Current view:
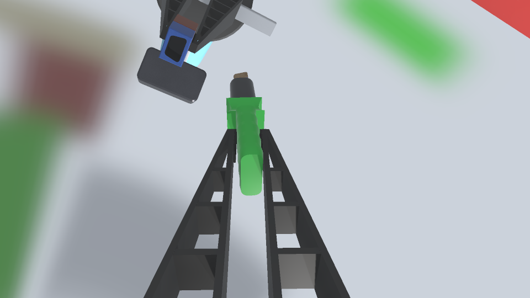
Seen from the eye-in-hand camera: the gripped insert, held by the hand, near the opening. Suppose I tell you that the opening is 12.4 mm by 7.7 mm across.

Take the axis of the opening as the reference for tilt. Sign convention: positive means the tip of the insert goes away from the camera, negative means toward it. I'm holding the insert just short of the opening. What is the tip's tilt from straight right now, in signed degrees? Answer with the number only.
-2
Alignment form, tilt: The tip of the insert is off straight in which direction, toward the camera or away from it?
The tip is off straight by 2° toward the camera.
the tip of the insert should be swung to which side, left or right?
right
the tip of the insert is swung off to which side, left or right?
left
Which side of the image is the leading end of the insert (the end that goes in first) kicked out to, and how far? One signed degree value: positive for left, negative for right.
5°
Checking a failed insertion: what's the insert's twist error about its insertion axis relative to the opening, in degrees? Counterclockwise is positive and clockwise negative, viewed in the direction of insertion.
25°
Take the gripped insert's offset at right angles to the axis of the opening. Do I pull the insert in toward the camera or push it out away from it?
Pull it in toward the camera, 6.0 mm.
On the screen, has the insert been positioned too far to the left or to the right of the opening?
It has been positioned too far to the right.
